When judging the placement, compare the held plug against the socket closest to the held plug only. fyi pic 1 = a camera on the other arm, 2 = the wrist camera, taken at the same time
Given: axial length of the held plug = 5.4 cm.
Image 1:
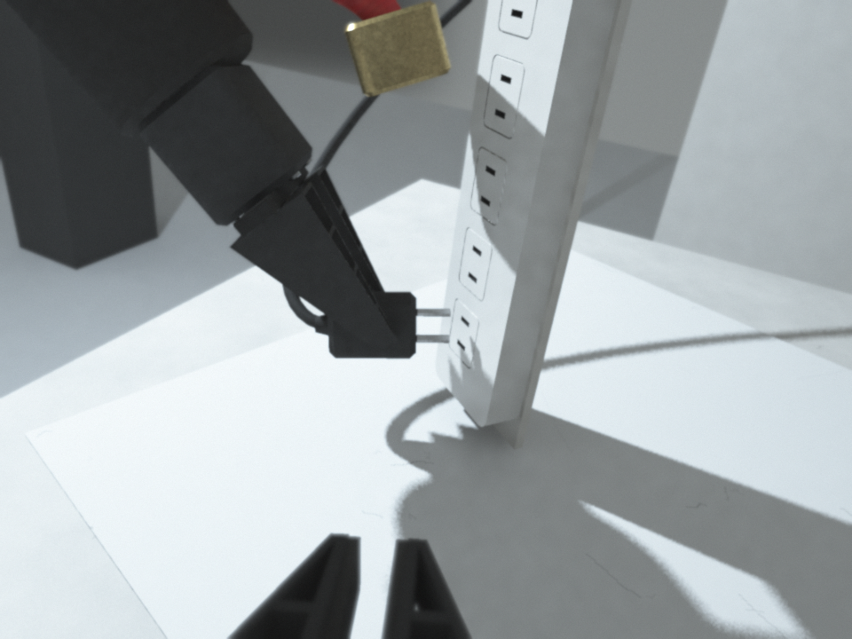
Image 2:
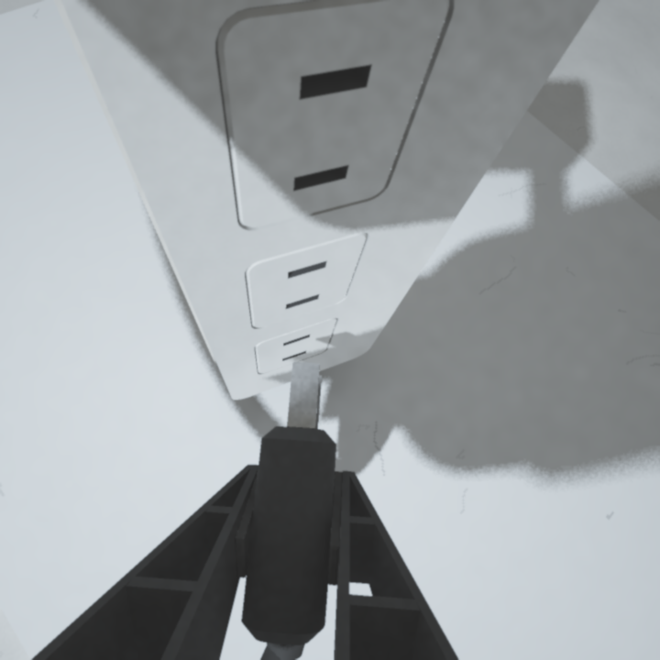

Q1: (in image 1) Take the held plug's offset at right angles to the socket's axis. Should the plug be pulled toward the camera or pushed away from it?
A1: pushed
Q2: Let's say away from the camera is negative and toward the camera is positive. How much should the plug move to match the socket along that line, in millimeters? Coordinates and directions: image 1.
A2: -3.3 mm
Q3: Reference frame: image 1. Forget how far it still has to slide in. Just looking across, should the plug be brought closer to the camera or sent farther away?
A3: farther away
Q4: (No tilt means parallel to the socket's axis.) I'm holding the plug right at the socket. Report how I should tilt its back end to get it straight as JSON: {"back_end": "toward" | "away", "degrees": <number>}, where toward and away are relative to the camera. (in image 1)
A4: {"back_end": "toward", "degrees": 24}
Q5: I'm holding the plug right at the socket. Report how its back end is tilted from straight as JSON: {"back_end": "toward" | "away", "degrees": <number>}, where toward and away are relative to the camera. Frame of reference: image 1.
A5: {"back_end": "away", "degrees": 24}
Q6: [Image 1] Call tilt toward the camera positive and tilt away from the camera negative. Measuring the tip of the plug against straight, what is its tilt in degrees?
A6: +24°
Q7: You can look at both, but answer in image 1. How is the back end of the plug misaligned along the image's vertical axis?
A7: Tilted up
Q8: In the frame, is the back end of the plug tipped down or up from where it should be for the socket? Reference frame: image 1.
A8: up
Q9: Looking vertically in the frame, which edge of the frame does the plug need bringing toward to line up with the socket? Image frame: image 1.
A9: The bottom edge
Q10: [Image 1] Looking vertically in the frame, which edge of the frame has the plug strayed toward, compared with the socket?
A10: The top edge
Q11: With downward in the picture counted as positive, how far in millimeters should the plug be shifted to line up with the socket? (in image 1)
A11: +4.4 mm
